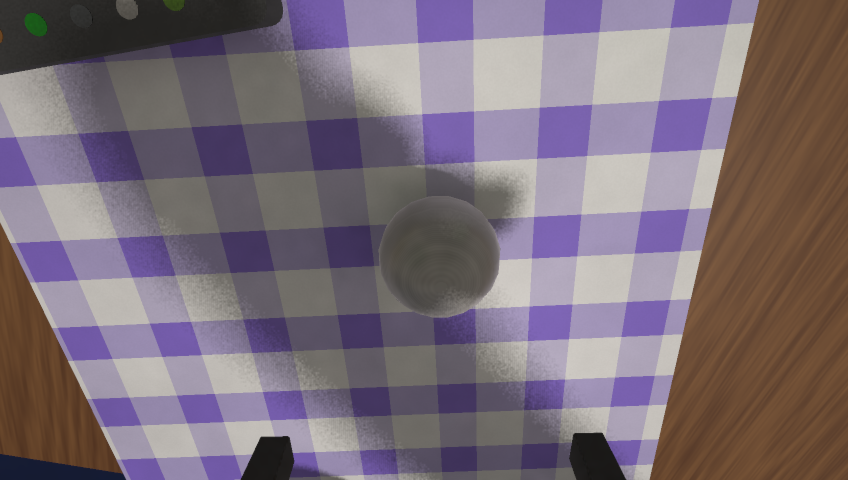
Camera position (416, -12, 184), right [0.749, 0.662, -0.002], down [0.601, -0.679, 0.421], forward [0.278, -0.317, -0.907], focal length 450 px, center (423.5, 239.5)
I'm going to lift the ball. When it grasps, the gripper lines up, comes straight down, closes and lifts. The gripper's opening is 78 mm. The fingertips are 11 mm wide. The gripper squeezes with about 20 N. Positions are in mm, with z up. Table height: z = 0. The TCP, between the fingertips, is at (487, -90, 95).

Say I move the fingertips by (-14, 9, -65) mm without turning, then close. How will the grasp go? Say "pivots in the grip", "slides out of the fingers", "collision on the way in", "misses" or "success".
success
